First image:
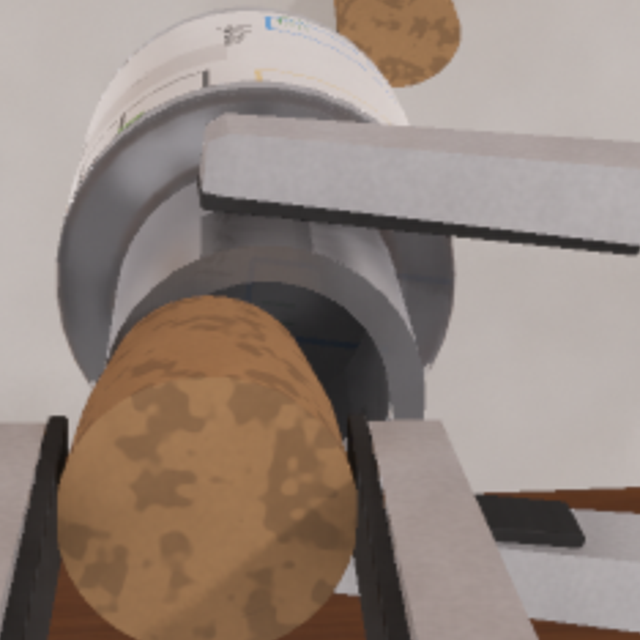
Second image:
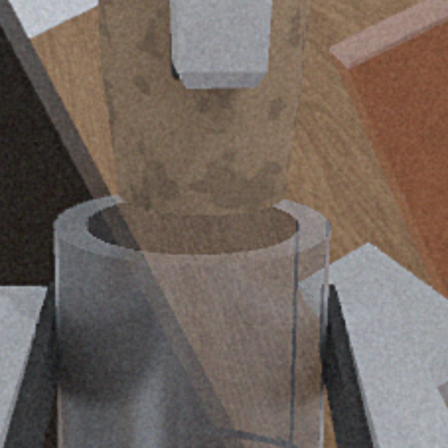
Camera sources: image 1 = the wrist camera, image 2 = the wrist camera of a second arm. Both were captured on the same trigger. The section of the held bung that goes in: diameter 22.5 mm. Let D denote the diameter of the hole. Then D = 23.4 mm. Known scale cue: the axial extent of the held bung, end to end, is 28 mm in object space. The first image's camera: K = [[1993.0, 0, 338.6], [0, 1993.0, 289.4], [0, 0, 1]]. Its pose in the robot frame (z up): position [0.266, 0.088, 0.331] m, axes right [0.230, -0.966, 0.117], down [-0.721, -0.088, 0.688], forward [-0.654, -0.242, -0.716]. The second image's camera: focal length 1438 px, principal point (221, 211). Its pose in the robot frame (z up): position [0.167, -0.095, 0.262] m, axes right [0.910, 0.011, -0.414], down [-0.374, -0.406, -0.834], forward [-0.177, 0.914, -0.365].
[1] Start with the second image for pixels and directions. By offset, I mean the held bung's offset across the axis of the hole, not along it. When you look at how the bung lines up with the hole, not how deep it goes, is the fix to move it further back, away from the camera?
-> No
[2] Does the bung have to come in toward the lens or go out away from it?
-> in
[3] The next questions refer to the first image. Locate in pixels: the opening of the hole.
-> (264, 401)
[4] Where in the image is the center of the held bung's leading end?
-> (208, 392)
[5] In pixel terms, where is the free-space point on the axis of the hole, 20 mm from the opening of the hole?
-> (269, 485)
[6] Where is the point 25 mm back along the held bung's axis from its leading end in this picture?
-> (207, 501)
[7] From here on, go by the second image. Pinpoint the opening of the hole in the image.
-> (192, 223)
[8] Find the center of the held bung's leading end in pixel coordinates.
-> (202, 193)
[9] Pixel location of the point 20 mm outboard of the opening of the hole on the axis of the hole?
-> (194, 42)
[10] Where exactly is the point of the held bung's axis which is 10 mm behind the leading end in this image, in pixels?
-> (202, 106)
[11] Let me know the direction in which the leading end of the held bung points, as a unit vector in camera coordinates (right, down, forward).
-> [-0.01, 0.96, 0.27]
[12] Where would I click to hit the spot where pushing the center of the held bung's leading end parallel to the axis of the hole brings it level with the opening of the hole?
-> (201, 210)
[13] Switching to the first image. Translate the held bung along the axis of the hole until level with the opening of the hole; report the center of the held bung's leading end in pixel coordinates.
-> (209, 384)
